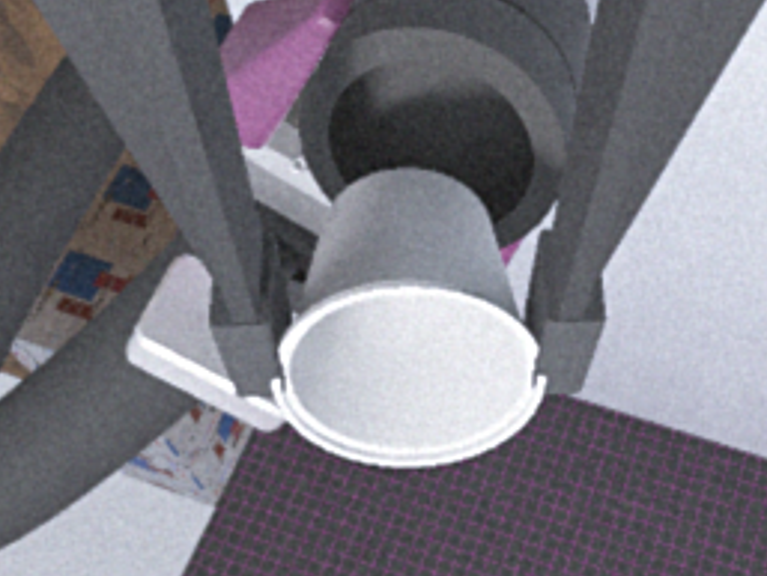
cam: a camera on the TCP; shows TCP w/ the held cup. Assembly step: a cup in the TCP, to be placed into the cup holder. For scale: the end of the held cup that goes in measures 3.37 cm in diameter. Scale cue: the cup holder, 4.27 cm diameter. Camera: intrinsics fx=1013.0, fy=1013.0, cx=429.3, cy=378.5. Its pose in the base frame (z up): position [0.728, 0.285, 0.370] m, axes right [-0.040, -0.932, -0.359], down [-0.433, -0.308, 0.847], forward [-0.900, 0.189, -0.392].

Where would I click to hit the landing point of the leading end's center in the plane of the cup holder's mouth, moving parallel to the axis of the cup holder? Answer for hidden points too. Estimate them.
(423, 190)
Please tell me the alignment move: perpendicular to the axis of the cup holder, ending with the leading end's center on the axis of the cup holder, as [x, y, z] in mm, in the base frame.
[9.1, -0.7, -2.7]
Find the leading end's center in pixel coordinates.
(407, 236)
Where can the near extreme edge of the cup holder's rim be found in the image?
(460, 67)
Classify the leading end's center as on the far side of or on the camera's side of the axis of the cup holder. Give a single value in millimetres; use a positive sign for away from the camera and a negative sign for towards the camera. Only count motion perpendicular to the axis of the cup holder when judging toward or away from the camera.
9.4
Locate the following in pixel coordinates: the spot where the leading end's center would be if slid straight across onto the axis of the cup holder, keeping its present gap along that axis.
(412, 200)
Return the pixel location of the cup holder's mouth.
(429, 153)
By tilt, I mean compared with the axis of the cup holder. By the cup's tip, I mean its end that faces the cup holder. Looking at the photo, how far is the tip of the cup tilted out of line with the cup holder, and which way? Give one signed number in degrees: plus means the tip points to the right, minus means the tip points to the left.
-13°
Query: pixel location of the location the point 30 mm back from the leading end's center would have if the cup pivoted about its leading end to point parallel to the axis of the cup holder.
(369, 342)
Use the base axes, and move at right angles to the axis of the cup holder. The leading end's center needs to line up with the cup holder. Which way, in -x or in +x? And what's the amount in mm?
+x, 9.1 mm
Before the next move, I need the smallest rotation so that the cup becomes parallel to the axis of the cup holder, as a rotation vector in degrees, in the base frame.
[-13, 0, 4]
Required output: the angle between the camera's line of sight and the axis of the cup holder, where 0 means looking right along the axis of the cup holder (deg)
38°
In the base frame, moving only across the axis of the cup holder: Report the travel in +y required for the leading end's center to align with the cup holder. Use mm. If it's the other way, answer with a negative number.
-0.7
